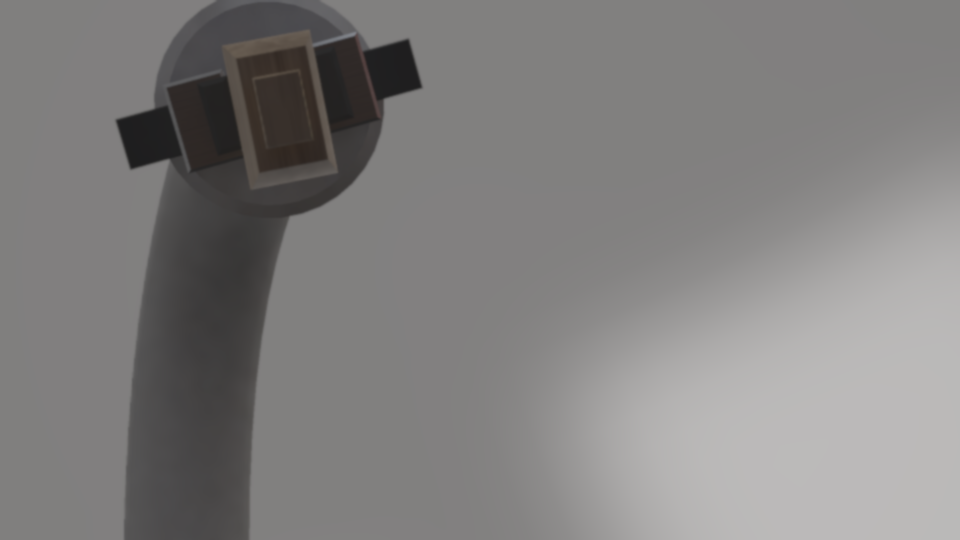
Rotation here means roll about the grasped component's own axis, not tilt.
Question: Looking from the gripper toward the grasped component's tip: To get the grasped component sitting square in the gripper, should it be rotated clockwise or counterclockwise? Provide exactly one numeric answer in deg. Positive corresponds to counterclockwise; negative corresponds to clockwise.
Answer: -5
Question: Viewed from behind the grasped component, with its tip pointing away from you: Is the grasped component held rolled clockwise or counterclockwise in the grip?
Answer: counterclockwise
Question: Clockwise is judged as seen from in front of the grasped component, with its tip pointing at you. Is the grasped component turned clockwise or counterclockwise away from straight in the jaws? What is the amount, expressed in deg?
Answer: clockwise, 5 deg
